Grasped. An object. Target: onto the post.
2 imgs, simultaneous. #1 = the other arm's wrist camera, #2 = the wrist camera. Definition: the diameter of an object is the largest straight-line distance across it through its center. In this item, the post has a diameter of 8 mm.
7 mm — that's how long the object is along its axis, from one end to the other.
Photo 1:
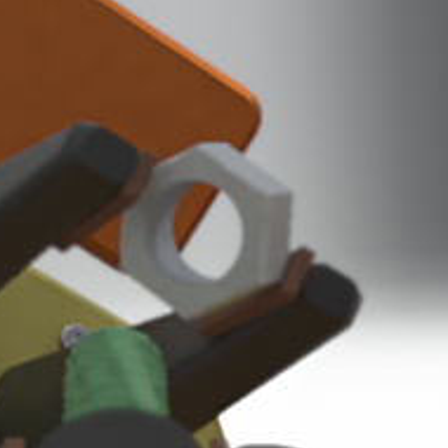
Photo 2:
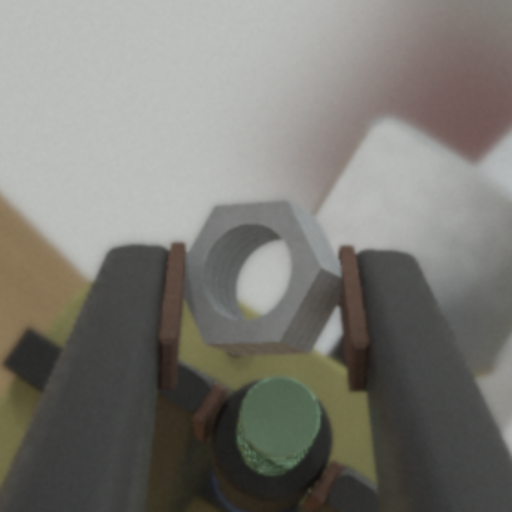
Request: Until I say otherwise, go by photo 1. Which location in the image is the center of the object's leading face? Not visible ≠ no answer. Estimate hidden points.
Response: (191, 232)

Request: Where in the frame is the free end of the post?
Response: (114, 369)

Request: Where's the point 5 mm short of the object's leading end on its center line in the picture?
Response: (212, 229)

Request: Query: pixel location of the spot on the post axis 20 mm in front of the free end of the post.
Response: (111, 284)

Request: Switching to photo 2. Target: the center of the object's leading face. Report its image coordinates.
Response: (279, 286)

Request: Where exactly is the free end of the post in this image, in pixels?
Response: (280, 416)

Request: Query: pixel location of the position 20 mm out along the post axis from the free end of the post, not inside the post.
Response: (289, 390)

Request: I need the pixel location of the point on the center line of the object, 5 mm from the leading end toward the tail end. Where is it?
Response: (255, 275)

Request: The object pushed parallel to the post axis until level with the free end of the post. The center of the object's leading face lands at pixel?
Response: (276, 301)

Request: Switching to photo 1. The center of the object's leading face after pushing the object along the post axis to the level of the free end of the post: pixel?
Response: (197, 263)

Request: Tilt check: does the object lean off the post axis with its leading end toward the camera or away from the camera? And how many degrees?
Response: toward, 17°

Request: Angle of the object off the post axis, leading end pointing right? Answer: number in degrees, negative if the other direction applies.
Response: -22

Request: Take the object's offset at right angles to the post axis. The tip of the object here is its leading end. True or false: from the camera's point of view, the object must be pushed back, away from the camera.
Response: True

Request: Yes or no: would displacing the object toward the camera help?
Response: No

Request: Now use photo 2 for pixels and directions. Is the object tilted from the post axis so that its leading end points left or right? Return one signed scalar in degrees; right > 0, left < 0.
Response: 28
